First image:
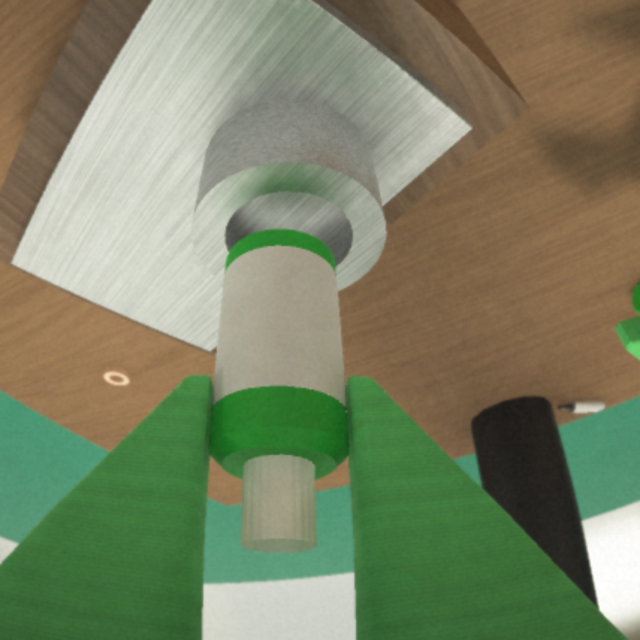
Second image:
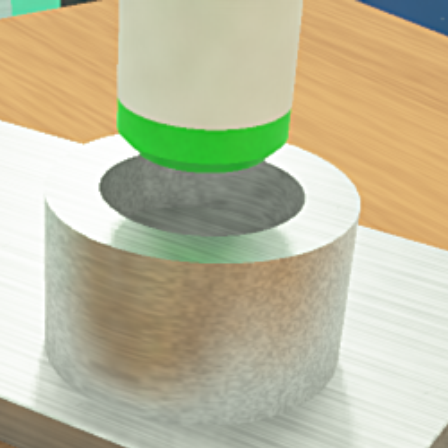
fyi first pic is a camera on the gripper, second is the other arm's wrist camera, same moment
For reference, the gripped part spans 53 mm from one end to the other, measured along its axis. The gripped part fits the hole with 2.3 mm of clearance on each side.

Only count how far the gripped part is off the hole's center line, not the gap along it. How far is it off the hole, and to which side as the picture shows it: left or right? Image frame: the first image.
1.6 mm to the left
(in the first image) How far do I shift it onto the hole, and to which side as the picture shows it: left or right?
1.6 mm to the right
